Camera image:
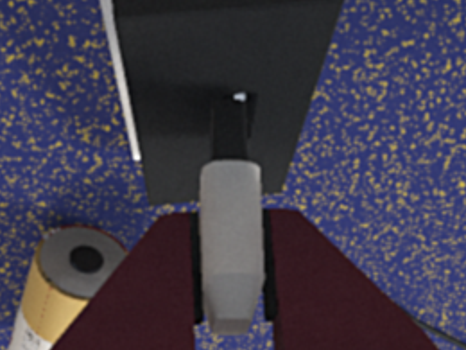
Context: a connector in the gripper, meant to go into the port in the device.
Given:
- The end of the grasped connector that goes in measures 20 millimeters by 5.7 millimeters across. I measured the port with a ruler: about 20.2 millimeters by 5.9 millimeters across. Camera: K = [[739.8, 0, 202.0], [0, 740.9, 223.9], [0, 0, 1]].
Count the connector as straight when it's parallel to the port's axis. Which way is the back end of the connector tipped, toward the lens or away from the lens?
Toward the lens

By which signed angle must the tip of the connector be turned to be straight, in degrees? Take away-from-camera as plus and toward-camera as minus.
-3°

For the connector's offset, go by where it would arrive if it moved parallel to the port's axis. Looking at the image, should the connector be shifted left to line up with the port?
No

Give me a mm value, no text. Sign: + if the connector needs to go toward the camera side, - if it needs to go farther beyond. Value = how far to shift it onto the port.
-3.0

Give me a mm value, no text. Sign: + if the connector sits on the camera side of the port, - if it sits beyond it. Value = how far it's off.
3.0

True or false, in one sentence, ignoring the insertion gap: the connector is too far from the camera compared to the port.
False, it is not too far from the camera.

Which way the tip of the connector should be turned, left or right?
It should be turned to the left.

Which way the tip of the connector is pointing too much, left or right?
It points too much to the right.

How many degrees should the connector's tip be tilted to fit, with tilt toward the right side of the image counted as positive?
-5°
